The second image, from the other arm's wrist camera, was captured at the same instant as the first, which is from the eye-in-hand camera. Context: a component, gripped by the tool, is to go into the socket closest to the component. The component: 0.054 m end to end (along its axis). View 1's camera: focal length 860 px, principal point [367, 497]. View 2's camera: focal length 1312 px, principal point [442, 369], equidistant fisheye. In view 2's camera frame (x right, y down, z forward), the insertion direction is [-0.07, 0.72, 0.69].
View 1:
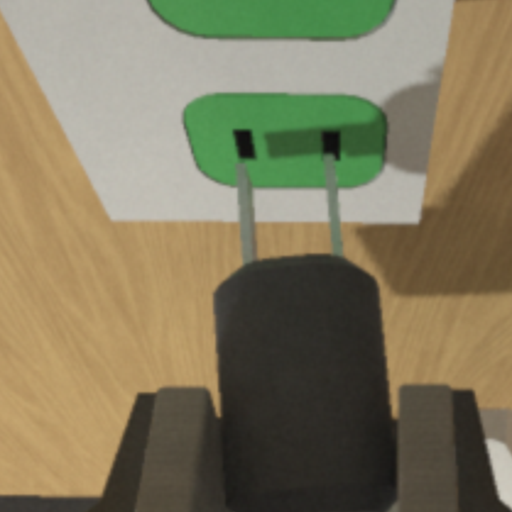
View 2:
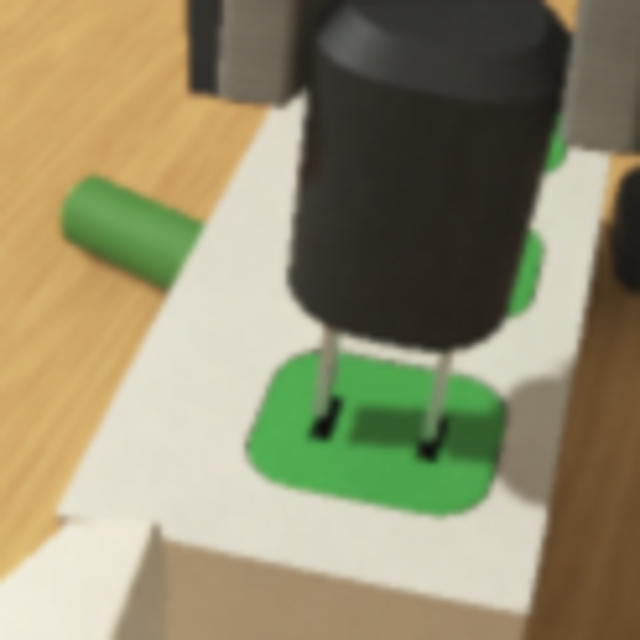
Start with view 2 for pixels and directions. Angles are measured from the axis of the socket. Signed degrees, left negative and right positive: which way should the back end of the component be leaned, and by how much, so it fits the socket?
-5°
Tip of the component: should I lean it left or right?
Right.
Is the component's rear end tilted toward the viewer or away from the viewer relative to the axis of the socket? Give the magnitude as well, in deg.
Toward, 1 degree
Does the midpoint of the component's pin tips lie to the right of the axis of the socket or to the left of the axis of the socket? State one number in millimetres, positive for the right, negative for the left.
-0.3
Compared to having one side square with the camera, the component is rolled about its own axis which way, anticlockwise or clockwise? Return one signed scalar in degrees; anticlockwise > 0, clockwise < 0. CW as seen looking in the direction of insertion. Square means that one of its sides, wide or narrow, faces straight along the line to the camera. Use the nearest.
-3
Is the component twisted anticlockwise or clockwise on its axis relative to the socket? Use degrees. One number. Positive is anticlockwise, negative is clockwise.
3
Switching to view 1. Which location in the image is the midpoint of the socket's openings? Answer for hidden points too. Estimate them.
[288, 145]
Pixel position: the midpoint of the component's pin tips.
[286, 169]
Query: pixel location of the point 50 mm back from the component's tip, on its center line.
[314, 499]
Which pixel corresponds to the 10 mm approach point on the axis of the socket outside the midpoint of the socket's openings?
[287, 206]
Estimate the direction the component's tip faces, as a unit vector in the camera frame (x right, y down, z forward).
[-0.09, -0.98, 0.19]
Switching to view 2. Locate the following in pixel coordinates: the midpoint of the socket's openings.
[378, 428]
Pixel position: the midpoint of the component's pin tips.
[377, 410]
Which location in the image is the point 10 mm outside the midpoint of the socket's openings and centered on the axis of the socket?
[381, 366]
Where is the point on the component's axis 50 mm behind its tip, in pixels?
[445, 35]
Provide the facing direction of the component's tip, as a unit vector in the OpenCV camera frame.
[-0.15, 0.70, 0.70]
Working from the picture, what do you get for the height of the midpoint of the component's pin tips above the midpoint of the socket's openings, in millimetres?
3.5 mm
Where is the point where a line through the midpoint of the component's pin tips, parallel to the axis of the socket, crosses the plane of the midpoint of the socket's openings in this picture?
[376, 431]
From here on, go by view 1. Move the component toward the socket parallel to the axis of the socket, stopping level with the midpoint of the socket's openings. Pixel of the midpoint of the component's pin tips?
[287, 147]
